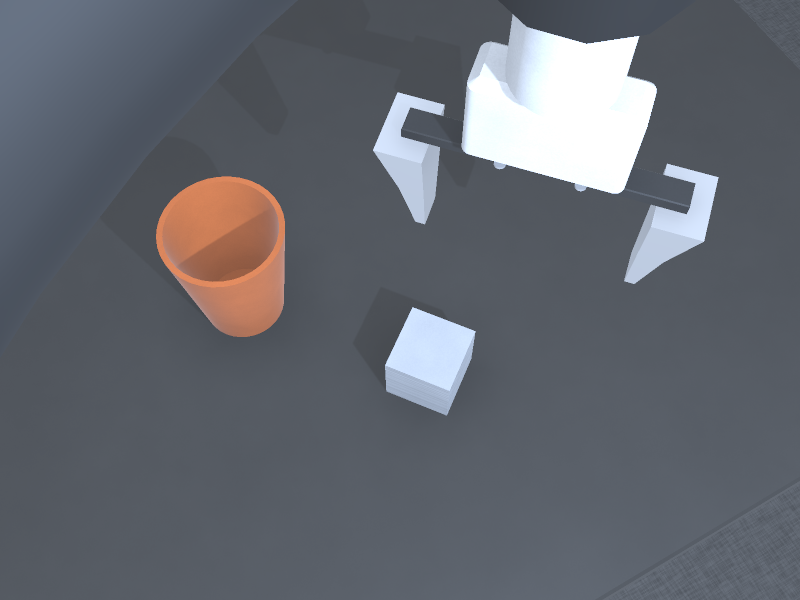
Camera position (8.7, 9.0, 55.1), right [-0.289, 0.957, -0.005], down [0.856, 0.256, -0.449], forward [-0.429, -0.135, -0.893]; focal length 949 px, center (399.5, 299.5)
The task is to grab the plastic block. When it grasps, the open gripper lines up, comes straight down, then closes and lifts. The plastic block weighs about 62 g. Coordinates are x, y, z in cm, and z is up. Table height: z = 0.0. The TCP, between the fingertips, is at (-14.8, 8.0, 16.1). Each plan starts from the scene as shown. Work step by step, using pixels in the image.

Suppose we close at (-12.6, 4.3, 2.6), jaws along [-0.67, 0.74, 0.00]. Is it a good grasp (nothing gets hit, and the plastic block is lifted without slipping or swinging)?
Open fingertips: (357, 402) and (503, 338)
Their height above the table: 2.6 cm
Way in: clear.
The fingers overlap it by 1.6 cm from their tips.
Width at the pads: 5.7 cm
Once gripped, the pads press on it head-on.
Weight: about 62 g
Center of mass: (429, 362), 0.7 cm horizontally from the middle of where it's gripped
The pads can hold that.
Answer: Yes

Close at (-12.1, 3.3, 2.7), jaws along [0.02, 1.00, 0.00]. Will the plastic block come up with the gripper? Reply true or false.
Open fingertips: (337, 348) and (492, 394)
Their height above the table: 2.7 cm
Way in: clear.
The fingers overlap it by 1.5 cm from their tips.
Width at the pads: 4.1 cm
Once gripped, the pads press on it head-on.
Weight: about 62 g
Center of mass: (429, 362), 1.2 cm horizontally from the middle of where it's gripped
The pads can hold that.
Answer: true

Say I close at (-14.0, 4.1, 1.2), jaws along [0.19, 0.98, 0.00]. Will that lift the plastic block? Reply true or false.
Open fingertips: (366, 324) and (506, 391)
Their height above the table: 1.2 cm
Way in: clear.
The fingers overlap it by 3.0 cm from their tips.
Width at the pads: 4.1 cm
Once gripped, the pads press on it head-on.
Weight: about 62 g
Center of mass: (429, 362), 0.8 cm horizontally from the middle of where it's gripped
The pads can hold that.
Answer: true

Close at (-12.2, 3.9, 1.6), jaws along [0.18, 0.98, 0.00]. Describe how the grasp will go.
Open fingertips: (352, 345) and (495, 413)
Their height above the table: 1.6 cm
Way in: clear.
The fingers overlap it by 2.5 cm from their tips.
Width at the pads: 4.1 cm
Once gripped, the pads press on it head-on.
Weight: about 62 g
Center of mass: (429, 362), 1.0 cm horizontally from the middle of where it's gripped
The pads can hold that.
Answer: It's held firmly, and lifts cleanly.

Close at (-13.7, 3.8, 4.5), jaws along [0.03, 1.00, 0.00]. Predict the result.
Open fingertips: (351, 313) and (509, 361)
Their height above the table: 4.5 cm
Way in: clear.
Between the pads: nothing. They close 0.3 cm short of it.
Answer: The fingers miss it, and close on air.

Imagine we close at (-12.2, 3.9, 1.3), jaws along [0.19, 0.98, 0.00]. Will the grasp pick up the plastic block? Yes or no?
Open fingertips: (353, 346) and (495, 416)
Their height above the table: 1.3 cm
Way in: clear.
The fingers overlap it by 2.8 cm from their tips.
Width at the pads: 4.1 cm
Once gripped, the pads press on it head-on.
Weight: about 62 g
Center of mass: (429, 362), 1.0 cm horizontally from the middle of where it's gripped
The pads can hold that.
Answer: Yes
